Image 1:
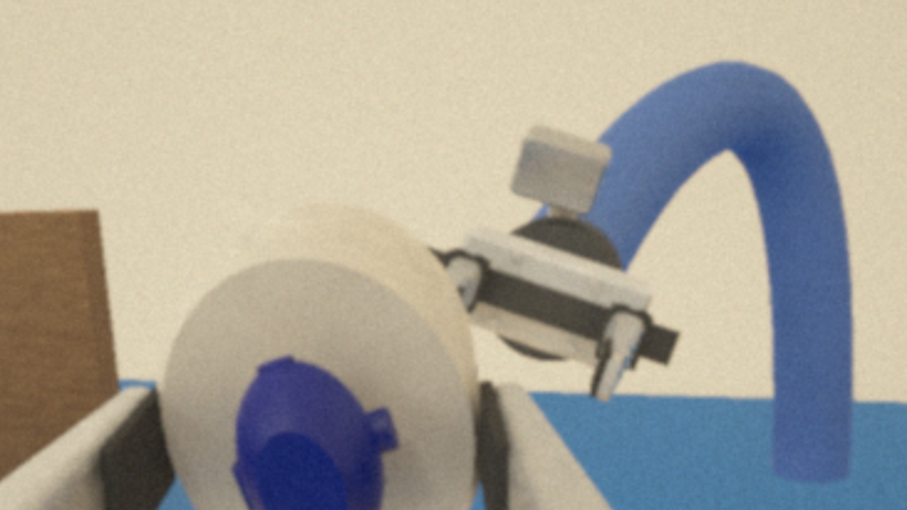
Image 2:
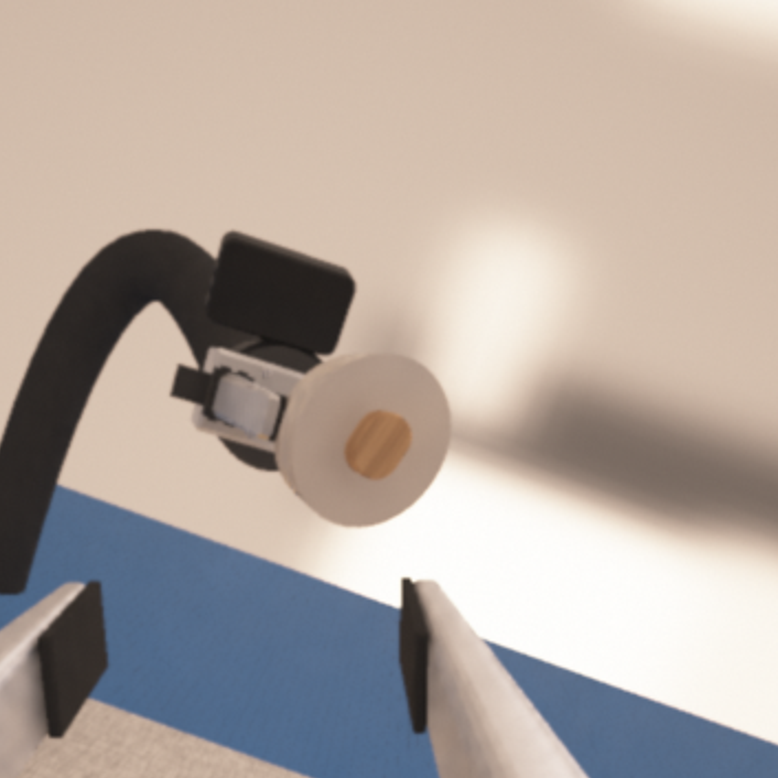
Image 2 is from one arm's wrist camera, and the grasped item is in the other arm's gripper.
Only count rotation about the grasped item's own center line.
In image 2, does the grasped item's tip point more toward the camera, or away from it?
Toward
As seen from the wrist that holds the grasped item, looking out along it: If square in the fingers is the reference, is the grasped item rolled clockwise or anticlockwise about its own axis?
Anticlockwise
